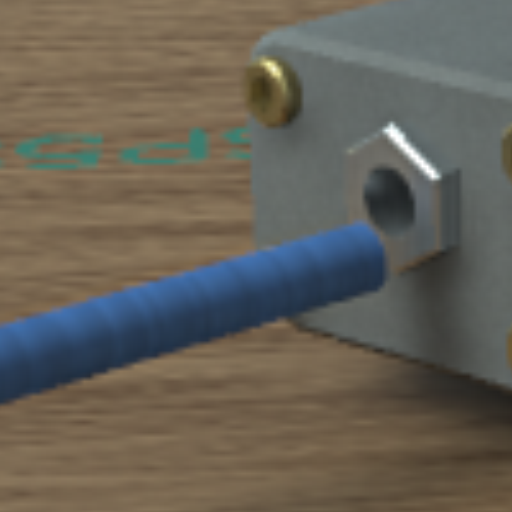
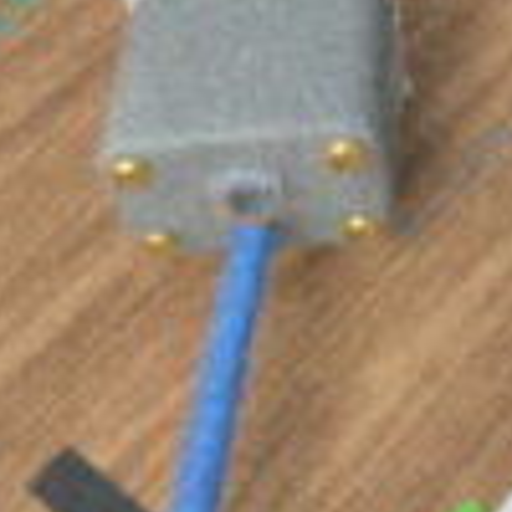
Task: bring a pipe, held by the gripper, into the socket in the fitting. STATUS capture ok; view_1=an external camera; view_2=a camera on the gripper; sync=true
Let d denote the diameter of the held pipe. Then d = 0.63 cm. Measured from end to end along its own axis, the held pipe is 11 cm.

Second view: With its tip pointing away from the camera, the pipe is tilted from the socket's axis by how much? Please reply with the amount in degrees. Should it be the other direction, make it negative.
-4

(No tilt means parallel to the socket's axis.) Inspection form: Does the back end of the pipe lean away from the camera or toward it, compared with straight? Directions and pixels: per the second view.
The back end leans 4° away from the camera.

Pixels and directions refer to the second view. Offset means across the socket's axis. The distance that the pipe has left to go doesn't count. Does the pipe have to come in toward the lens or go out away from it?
in

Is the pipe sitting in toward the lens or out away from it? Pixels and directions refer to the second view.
out

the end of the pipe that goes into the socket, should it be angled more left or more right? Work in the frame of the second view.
left

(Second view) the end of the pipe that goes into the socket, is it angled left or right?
right
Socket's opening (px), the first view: (389, 201)
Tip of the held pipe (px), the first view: (366, 257)
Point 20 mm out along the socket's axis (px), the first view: (218, 253)
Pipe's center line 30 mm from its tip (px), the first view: (75, 343)
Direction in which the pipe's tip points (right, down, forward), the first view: [0.73, -0.23, 0.64]
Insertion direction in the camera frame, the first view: [0.64, -0.22, 0.74]
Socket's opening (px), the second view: (247, 202)
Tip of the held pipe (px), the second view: (253, 236)
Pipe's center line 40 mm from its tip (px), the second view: (200, 476)
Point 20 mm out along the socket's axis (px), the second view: (235, 312)
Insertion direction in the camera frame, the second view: [-0.04, -0.86, 0.50]
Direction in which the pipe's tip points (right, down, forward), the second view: [0.09, -0.88, 0.46]
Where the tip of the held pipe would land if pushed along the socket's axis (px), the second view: (254, 219)
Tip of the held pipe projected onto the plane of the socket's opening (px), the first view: (393, 248)
